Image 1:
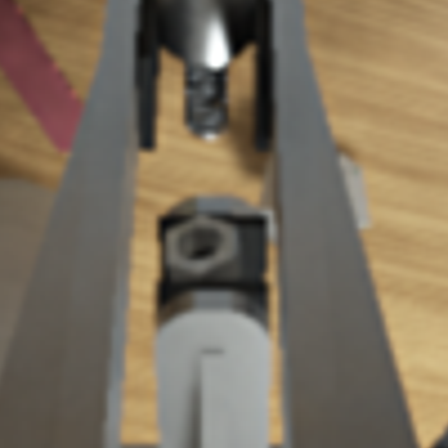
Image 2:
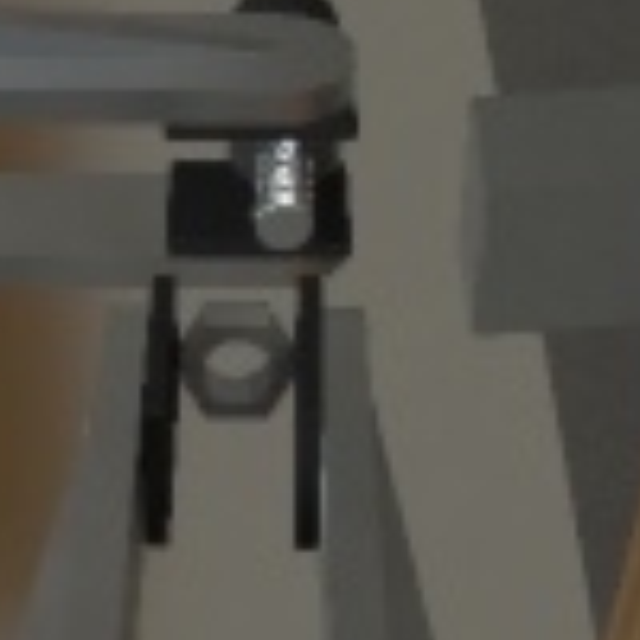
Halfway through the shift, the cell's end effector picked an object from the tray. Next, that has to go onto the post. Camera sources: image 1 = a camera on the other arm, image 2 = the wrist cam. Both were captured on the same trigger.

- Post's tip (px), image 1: (206, 124)
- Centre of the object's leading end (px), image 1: (199, 242)
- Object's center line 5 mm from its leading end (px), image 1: (205, 265)
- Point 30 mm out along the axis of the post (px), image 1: (208, 278)
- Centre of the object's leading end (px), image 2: (235, 346)
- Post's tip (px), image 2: (283, 227)
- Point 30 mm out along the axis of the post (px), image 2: (282, 422)
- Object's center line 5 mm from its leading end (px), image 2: (237, 372)
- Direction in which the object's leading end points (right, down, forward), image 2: [-0.04, -0.39, 0.92]
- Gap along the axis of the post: 0.018 m
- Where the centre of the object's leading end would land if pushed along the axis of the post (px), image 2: (239, 234)
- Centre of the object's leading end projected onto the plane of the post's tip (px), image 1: (198, 147)
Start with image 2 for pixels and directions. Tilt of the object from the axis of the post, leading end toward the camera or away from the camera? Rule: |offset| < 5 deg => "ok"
Away
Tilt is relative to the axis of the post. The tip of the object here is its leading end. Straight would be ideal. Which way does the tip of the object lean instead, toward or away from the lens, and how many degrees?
Away from the lens, 9°
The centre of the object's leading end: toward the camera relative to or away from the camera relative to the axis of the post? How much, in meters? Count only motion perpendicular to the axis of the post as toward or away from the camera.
Away, 0.001 m
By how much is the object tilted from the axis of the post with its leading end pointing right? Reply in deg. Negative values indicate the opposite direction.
-3
